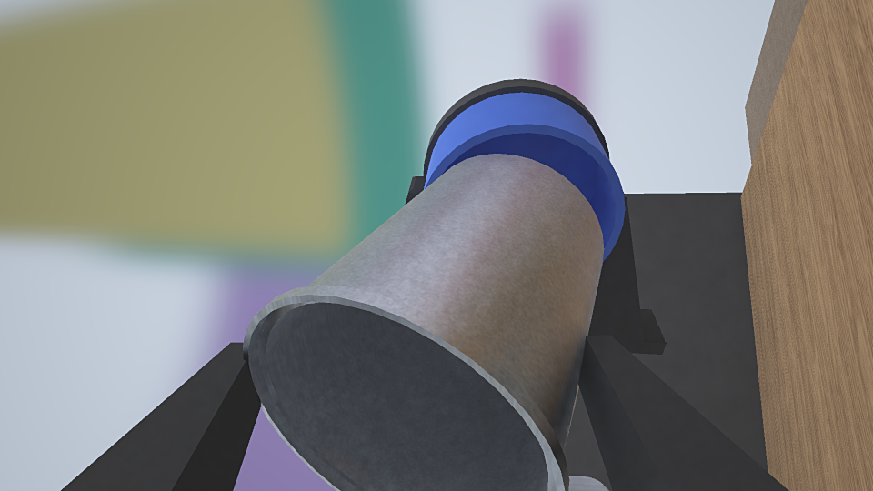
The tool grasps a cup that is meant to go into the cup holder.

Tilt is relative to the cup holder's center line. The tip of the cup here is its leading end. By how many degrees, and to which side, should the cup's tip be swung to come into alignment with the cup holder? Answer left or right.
20 degrees, left

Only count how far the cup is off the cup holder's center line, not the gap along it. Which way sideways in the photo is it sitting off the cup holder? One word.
left

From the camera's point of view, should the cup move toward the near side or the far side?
Toward the far side.

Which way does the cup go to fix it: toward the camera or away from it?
Away from the camera, 1.2 mm.
